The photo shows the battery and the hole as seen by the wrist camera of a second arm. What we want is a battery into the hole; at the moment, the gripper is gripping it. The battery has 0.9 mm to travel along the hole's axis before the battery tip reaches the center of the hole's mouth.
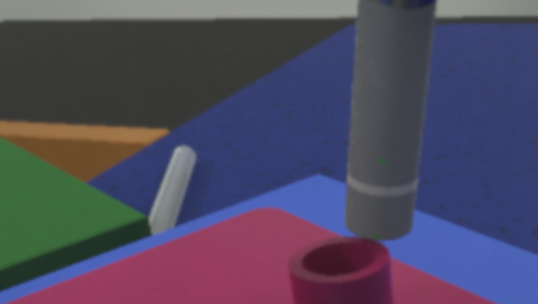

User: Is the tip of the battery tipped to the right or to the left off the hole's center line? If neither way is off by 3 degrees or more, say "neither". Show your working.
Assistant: Tip at (378, 226)
30 mm back along its center line: (395, 27)
If it were straight, that would be at (360, 24)
The difference has a component of 33.6 px to the right
At about 7.38 px/mm, that's 33.6 / 7.38 = 4.6 mm
Its top leans asin(4.6 / 30) = 9° that way, so its tip points to the left
Answer: Left
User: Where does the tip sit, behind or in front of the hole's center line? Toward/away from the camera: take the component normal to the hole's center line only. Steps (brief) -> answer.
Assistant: Tip at (378, 226), hole at (338, 258)
Gap along the axis ≈ 0.9 mm
Pushed straight in, it lands at (378, 231)
Its miss has a component of 22.8 px away from the viewer
Scale that way ≈ 2.82 px/mm
Offset = 22.8 / 2.82 = 8.1 mm
Answer: Behind
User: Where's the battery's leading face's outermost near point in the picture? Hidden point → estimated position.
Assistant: (380, 241)
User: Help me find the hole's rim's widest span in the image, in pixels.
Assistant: 75 px
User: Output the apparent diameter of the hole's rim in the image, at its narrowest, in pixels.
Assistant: 33 px
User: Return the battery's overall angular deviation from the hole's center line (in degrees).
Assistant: 9 degrees
